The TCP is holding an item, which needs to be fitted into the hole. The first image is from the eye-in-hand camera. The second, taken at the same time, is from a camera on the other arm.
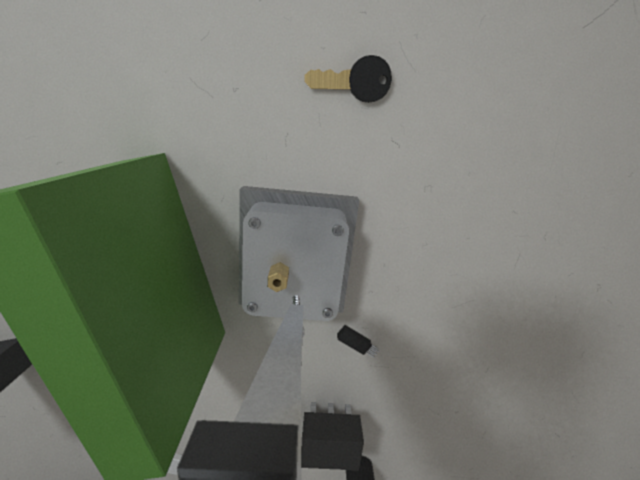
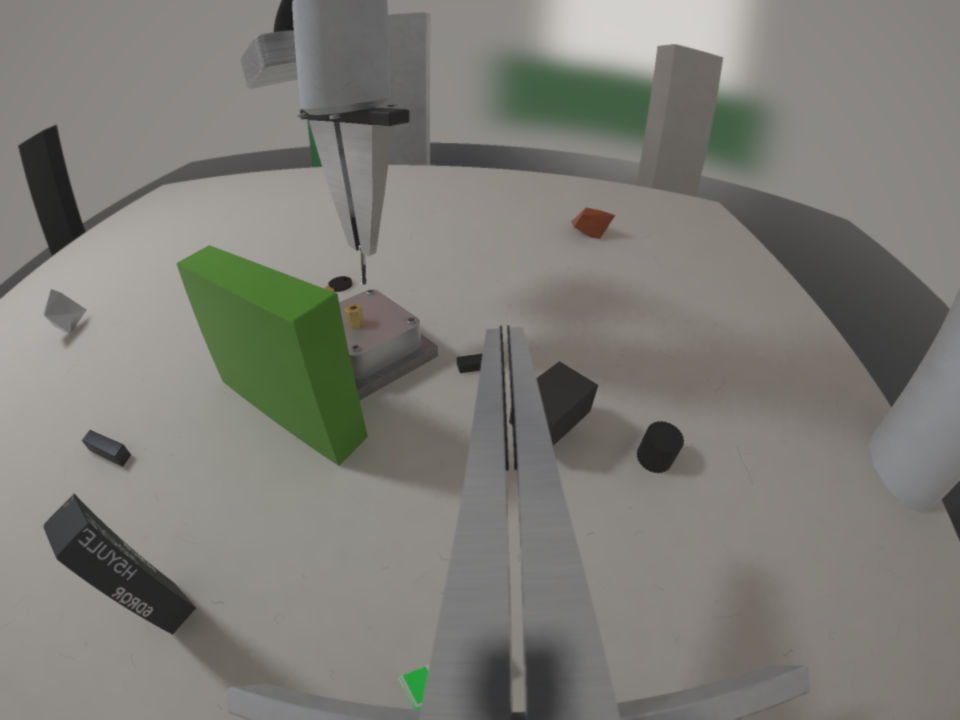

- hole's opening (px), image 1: [277, 283]
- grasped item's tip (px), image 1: [295, 297]
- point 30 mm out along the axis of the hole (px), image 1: [268, 321]
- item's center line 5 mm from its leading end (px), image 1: [296, 304]
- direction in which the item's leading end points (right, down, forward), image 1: [-0.11, -0.36, 0.93]
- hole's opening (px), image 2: [353, 307]
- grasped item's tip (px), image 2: [364, 284]
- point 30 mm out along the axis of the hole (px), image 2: [346, 262]
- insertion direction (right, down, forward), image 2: [-0.03, 0.76, 0.64]
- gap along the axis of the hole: 12.1 mm
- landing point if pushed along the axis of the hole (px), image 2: [366, 301]
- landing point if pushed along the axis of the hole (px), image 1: [297, 284]
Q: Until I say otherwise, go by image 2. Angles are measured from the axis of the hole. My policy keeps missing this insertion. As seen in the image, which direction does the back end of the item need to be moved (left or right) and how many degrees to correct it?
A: Left, 4.7 degrees
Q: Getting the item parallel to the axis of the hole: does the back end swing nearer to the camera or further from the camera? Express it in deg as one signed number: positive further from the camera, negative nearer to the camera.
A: -2.4
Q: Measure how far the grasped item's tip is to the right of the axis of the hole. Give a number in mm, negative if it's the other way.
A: 8.3
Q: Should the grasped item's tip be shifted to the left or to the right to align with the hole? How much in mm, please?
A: 8.3 mm left
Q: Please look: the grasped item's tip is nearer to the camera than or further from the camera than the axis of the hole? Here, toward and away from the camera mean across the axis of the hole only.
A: further
